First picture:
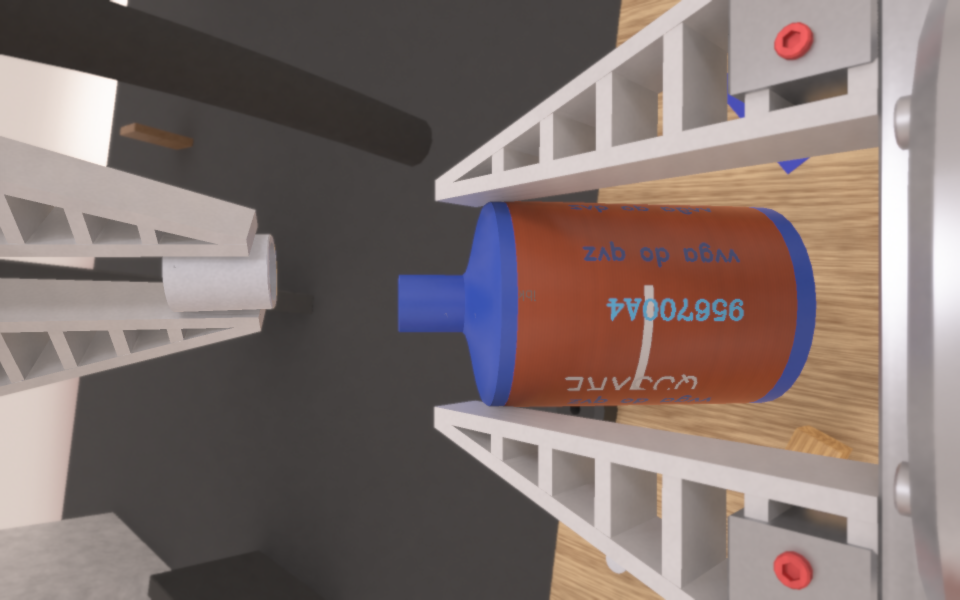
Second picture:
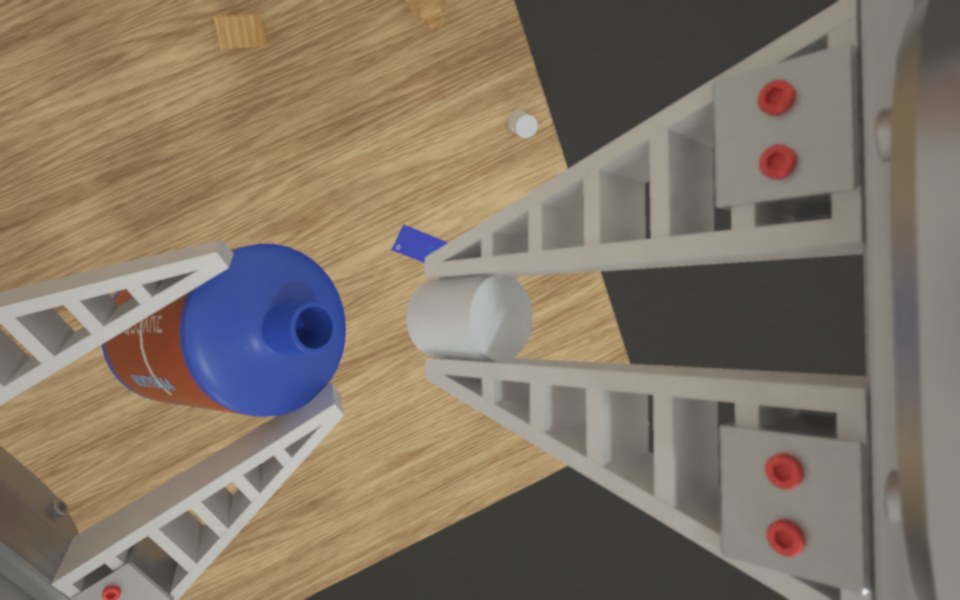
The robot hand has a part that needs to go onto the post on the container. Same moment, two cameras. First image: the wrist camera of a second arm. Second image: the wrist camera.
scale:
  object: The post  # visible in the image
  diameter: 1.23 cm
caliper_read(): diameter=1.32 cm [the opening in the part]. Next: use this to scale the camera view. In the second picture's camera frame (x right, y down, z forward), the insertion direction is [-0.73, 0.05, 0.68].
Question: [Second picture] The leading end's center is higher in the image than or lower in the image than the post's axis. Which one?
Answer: higher
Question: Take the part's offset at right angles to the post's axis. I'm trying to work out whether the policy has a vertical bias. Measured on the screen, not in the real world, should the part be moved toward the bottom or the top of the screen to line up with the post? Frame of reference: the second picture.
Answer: Bottom
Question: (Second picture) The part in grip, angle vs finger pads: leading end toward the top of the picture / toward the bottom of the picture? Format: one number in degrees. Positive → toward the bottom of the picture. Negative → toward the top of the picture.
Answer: 0
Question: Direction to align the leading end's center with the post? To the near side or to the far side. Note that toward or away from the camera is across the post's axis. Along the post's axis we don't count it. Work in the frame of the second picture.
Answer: near side
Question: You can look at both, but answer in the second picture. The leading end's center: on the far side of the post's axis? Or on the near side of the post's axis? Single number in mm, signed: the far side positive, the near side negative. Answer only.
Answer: 12.9
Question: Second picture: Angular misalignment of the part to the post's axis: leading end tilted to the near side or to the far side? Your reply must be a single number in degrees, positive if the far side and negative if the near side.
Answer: 6
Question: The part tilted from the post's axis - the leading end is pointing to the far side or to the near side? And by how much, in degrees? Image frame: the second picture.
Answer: far side, 6°
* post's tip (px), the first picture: x=398, y=303
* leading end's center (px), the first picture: x=272, y=271
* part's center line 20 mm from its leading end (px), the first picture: x=177, y=273
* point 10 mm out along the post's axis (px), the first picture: x=351, y=303
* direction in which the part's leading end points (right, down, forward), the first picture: [0.98, -0.03, 0.21]
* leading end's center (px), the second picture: x=437, y=317
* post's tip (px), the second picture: x=314, y=327
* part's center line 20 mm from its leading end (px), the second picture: x=499, y=317
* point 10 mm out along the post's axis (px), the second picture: x=339, y=326
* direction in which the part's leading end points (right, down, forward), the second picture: [-0.66, 0.02, 0.75]
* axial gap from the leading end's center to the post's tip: 28.6 mm
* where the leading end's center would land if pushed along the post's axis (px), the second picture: x=359, y=321
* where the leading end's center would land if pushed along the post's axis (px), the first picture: x=399, y=272
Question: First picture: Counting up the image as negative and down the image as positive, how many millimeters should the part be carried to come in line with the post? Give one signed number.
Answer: +6.8 mm
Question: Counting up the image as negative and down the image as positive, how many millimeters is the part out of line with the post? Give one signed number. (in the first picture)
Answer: -6.8 mm
